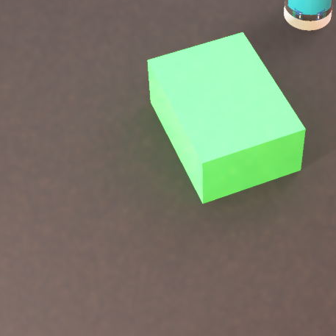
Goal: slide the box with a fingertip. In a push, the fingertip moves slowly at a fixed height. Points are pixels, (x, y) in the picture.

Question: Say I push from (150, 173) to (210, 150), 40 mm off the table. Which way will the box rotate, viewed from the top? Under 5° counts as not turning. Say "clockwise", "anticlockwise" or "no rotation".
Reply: anticlockwise
